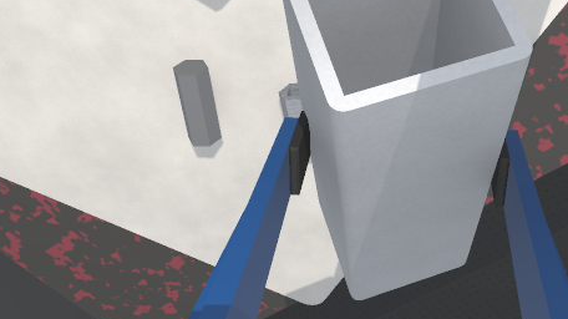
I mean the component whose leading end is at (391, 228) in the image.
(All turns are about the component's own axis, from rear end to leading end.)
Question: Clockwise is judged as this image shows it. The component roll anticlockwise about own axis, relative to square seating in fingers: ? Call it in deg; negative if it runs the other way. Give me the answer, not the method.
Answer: 22

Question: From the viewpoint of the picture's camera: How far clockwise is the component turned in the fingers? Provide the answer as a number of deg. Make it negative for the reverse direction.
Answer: -22
